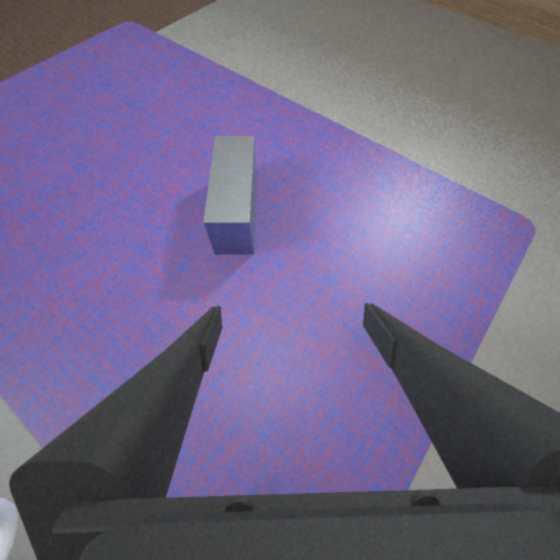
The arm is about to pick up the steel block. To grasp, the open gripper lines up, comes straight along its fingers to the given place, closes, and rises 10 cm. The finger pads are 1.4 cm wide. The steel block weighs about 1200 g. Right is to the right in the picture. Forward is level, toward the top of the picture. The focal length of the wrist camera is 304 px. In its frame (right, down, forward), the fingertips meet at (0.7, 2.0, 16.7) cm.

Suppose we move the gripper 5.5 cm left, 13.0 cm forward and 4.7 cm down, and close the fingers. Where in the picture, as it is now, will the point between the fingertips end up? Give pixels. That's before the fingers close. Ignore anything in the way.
(224, 194)

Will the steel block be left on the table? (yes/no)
no
